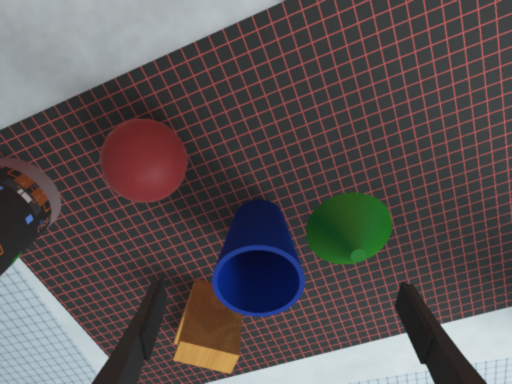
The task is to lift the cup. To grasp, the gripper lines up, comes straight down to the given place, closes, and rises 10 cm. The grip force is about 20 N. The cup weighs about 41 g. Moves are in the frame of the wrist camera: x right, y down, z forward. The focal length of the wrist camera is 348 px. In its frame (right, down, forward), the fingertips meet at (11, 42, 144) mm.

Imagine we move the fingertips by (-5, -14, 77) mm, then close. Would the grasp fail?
Yes.

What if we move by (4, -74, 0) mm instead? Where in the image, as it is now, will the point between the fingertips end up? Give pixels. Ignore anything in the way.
(290, 113)

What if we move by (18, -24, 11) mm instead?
(319, 231)
